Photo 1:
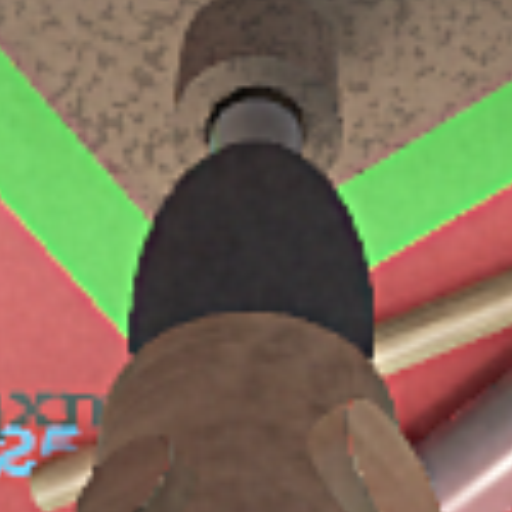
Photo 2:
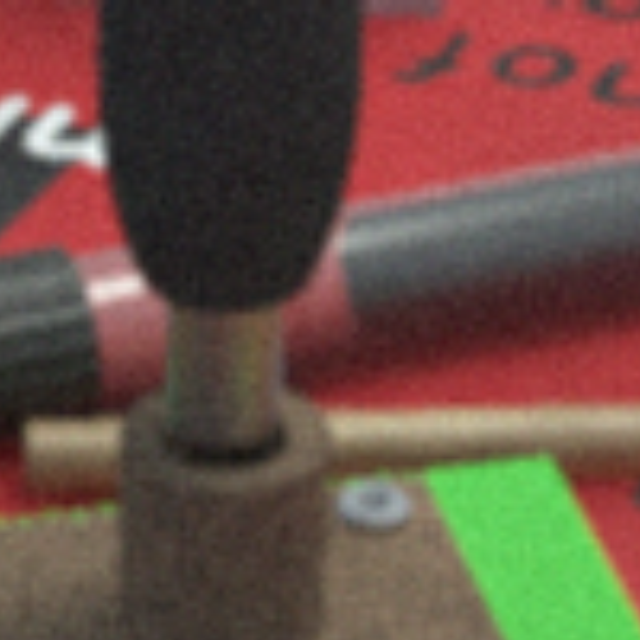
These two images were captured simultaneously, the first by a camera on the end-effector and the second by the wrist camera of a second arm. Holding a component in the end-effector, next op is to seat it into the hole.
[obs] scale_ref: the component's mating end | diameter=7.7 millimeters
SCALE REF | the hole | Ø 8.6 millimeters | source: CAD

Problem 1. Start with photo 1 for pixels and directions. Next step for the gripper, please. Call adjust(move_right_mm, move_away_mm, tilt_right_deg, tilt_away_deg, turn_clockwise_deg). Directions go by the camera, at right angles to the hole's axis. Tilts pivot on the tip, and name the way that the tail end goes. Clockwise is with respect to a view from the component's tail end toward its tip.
adjust(0.0, 0.4, 0, 0, 0)
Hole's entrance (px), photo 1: (256, 132)
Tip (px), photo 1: (256, 137)
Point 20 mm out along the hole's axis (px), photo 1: (253, 264)
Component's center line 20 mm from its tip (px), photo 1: (253, 272)
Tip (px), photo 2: (223, 419)
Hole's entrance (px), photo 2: (225, 435)
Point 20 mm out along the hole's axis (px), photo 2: (229, 156)
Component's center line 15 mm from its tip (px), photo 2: (227, 211)
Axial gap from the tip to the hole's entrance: 1.5 mm
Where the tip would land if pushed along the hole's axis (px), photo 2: (222, 438)
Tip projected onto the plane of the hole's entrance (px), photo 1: (256, 128)
